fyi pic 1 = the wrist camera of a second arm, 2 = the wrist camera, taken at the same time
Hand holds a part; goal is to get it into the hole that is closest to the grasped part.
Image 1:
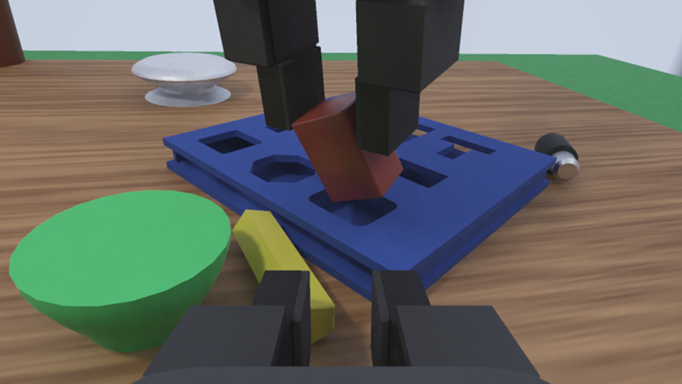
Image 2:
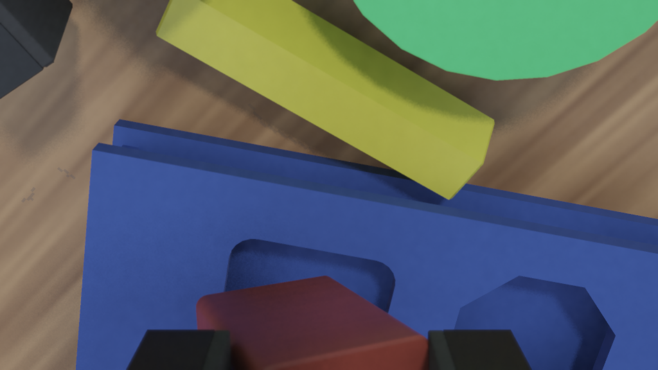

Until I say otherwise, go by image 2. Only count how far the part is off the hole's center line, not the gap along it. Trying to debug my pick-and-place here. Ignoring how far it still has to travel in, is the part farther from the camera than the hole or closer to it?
Farther
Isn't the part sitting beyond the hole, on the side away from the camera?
Yes
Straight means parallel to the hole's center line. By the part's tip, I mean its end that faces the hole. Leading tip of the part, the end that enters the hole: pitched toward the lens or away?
Away
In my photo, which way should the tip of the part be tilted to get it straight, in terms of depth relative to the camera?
Toward the camera
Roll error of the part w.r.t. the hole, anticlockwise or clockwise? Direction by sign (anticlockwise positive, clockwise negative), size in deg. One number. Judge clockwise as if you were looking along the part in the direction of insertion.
11
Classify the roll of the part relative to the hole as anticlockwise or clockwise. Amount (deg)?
11° anticlockwise
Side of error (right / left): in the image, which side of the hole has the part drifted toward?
Left
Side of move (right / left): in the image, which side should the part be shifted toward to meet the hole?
Right
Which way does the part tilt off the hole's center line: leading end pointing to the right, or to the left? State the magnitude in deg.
22° left
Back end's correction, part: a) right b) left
b
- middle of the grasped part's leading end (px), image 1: (367, 185)
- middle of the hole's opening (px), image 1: (352, 201)
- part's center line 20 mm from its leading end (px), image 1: (345, 141)
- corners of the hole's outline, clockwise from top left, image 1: (303, 198), (345, 179), (401, 205), (360, 229)
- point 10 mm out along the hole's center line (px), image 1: (354, 179)
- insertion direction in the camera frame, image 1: [-0.05, 0.88, 0.47]
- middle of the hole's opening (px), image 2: (304, 309)
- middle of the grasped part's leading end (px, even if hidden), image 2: (269, 339)
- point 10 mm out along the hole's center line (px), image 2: (301, 340)
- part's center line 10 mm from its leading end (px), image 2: (289, 358)
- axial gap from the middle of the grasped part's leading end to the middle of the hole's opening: 9.0 mm
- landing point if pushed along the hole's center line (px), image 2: (274, 311)
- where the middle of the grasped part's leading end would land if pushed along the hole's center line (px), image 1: (365, 205)
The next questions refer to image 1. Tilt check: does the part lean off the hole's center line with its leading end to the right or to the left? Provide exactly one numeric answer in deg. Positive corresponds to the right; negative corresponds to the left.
28
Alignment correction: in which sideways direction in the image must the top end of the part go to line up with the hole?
Right
